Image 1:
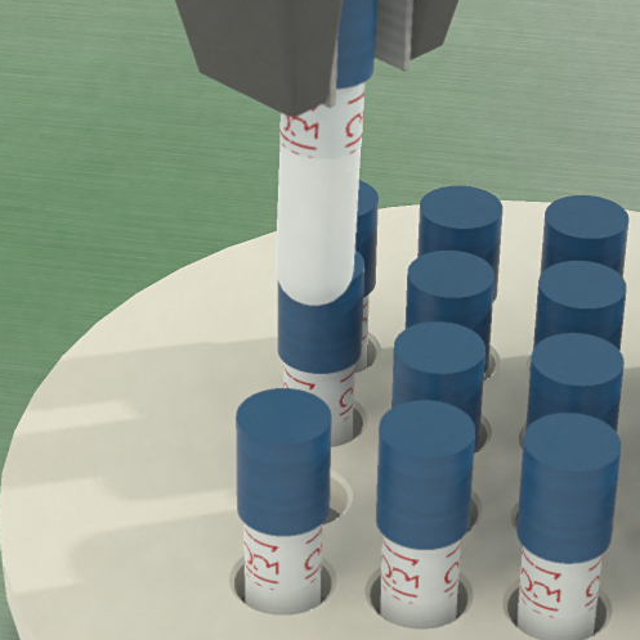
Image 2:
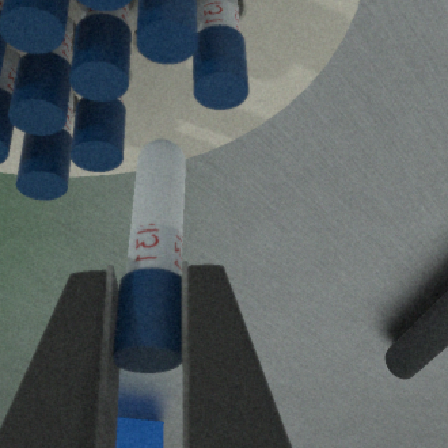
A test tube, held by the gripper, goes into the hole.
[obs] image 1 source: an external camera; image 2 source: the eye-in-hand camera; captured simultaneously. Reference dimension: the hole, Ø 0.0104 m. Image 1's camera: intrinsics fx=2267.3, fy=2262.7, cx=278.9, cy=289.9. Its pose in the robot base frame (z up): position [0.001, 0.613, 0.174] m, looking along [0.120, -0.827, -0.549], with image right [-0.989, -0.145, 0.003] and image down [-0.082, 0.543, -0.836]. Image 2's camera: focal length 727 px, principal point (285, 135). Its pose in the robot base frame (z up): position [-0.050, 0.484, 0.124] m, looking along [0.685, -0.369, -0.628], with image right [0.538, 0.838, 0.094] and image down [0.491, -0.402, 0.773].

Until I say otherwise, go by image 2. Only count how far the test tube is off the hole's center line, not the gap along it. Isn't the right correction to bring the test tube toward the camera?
No

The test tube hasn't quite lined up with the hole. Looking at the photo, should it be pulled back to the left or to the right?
It should be pulled back to the left.

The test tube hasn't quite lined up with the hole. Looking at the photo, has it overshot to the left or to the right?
It has overshot to the right.

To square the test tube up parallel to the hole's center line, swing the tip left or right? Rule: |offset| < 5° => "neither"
neither
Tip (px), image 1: (312, 299)
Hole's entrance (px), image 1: (301, 495)
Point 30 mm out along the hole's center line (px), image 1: (304, 268)
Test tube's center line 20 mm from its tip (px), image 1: (321, 127)
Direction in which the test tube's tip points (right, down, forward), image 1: [-0.03, 0.85, 0.52]
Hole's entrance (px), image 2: (158, 42)
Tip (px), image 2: (162, 144)
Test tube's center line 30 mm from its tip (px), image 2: (151, 305)
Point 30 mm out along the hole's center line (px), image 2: (155, 163)
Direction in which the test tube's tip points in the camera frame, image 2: [-0.05, -0.77, 0.63]
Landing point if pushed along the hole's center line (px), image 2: (164, 33)
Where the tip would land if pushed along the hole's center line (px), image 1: (310, 510)

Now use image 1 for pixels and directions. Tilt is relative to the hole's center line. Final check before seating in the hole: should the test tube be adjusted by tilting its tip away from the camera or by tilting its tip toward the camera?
It should be adjusted by tilting its tip 2° away from the camera.

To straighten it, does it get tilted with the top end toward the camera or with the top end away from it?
Top toward
